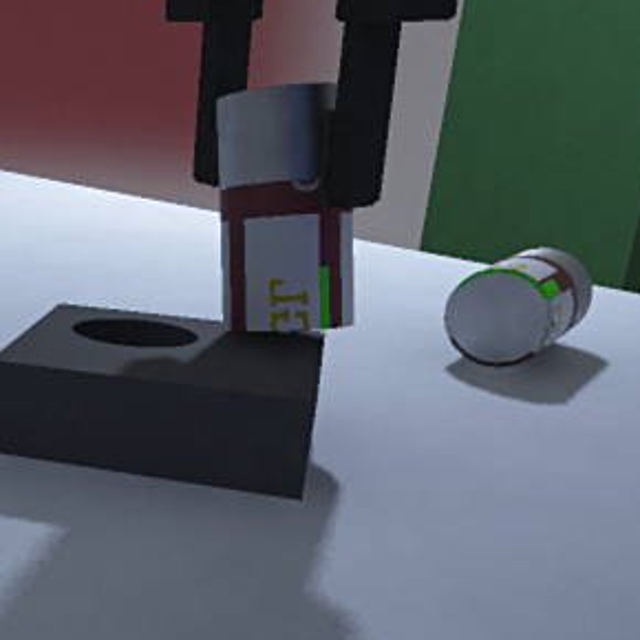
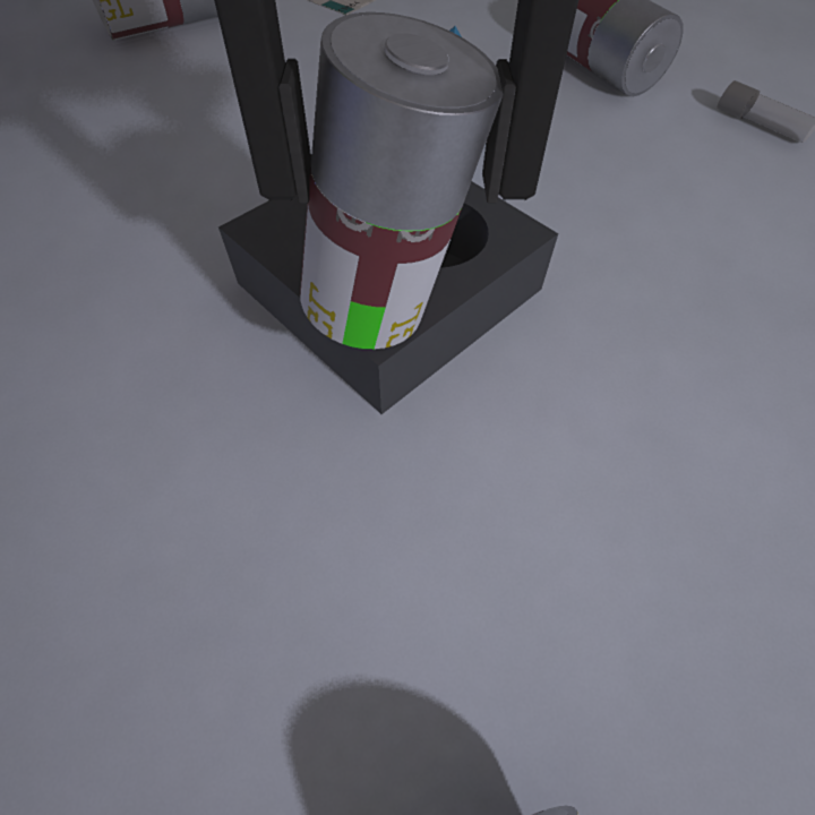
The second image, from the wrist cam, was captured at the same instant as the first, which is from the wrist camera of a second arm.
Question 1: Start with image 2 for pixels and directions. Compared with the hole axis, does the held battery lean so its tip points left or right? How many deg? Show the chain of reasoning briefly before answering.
Tip at (362, 301)
50 mm back along its center line: (402, 119)
If it were straight, that would be at (346, 113)
The difference has a component of 56.2 px right
At about 5.24 px/mm, that's 56.2 / 5.24 = 10.7 mm
Its upper end leans asin(10.7 / 50) = 12° that way, so its tip points left
=> 12° left
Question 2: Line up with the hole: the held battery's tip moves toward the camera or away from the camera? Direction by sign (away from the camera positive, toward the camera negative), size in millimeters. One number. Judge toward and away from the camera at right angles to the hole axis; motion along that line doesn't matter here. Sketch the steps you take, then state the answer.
Image 2: tip at (362, 301), hole at (434, 230)
Image 1: tip at (287, 328), hole at (134, 332)
Let g be the gap along the axis, d the offset away from image 2's camera, and s the offset to the right in image 2
s ≈ -20.8 mm
In image 2 it looks -19.2 mm out along the axis: 0.78 g + 0.62 d + 0.05 s = -19.2
In image 1 it looks 4.4 mm out along the axis: 0.98 g - 0.14 d + 0.17 s = 4.4
Solving: g = 3.3 mm, d = -33.5 mm
=> 33.5
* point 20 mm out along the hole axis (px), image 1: (142, 258)
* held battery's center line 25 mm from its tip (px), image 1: (285, 233)
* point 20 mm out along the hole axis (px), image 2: (438, 170)
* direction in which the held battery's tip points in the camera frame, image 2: [-0.22, 0.52, 0.82]
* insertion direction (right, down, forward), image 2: [-0.01, 0.53, 0.85]
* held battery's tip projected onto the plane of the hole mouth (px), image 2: (363, 310)
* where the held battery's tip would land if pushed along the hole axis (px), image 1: (285, 341)
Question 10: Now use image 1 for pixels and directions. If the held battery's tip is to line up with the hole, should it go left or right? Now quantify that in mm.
39.0 mm left
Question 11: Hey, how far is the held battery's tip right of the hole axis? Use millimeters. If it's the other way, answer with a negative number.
39.0
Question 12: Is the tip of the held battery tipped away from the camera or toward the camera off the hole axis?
toward
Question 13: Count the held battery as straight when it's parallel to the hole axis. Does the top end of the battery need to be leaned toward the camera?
Yes
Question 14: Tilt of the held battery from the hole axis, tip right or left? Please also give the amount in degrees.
8° right
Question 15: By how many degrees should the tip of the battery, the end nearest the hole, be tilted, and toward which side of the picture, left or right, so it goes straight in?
8° to the left
